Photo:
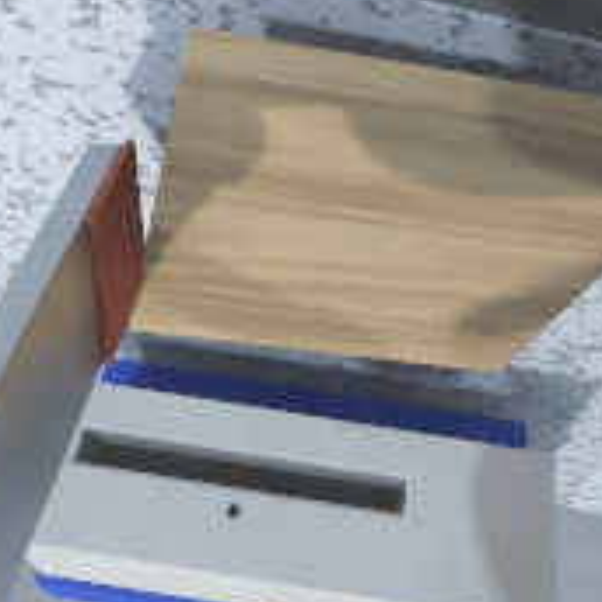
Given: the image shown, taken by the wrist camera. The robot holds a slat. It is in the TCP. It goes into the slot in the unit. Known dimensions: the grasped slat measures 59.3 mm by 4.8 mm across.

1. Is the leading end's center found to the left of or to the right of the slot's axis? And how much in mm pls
Right, 12 mm
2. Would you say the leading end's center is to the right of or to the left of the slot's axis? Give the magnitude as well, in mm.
Right, 12 mm
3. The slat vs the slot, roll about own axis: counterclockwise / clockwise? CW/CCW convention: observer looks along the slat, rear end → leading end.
Counterclockwise
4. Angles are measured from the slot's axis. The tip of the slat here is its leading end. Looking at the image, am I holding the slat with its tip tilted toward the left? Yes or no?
Yes
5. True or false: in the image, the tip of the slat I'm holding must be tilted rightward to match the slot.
True
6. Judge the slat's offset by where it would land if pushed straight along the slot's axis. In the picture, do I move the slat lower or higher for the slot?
Move it lower in the picture.
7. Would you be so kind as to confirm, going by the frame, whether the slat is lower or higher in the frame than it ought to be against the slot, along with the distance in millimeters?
Higher, 10 mm
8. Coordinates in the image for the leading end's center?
(321, 335)
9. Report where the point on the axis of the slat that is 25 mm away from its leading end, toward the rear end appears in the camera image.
(359, 273)
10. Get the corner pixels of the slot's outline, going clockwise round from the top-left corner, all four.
(84, 427), (407, 478), (404, 513), (73, 460)
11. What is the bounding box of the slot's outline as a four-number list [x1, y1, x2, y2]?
[73, 427, 407, 513]
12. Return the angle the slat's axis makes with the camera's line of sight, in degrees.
21 degrees
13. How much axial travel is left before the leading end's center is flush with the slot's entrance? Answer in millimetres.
Hard to tell when looking along the axis: probably 24 to 45 mm. A look from the side would settle it.
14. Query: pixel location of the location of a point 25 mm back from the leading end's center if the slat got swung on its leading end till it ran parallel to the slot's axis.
(326, 272)
